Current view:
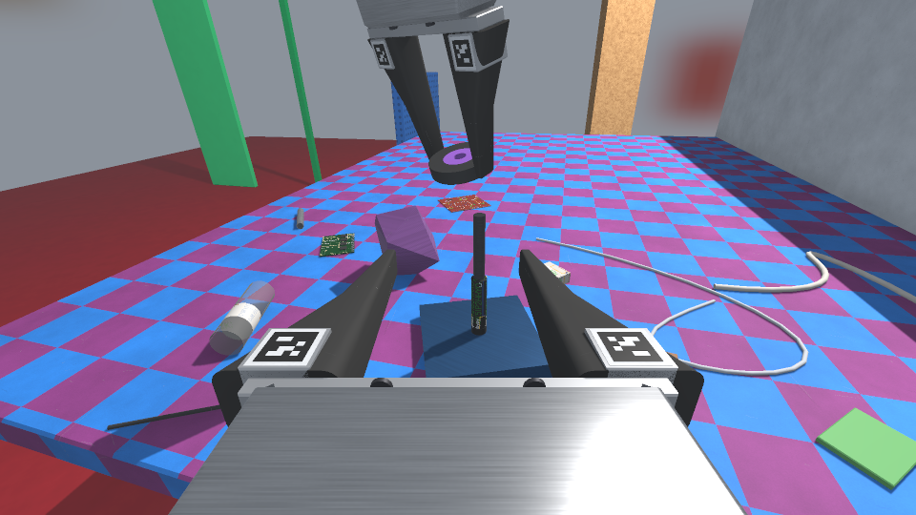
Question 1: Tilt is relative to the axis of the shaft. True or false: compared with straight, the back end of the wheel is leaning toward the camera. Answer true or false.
true
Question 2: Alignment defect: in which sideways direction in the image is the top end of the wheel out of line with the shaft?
Left
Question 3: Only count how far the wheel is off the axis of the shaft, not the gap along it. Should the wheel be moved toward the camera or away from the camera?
toward the camera
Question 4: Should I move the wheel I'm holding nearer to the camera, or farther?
I should move it nearer.
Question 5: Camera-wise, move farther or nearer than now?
Nearer
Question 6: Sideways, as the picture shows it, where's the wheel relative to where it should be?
Too far left
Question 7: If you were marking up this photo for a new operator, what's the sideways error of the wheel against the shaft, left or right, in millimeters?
Left, 11.8 mm
